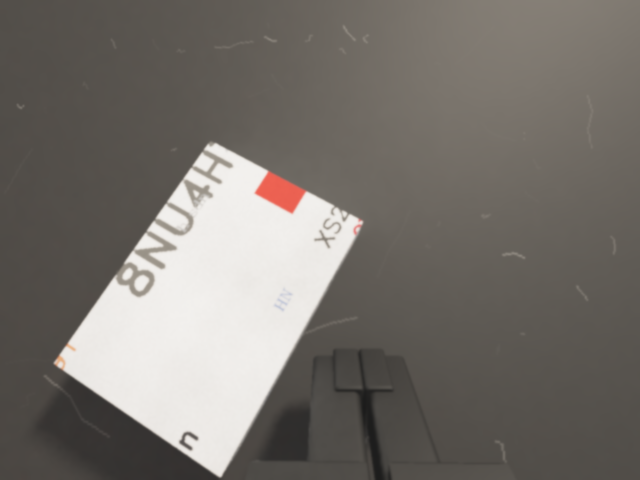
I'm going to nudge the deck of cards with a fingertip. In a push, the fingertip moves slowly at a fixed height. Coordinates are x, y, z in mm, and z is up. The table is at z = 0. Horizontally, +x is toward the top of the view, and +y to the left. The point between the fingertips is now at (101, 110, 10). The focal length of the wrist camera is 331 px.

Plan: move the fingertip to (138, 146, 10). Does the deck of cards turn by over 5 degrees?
Yes
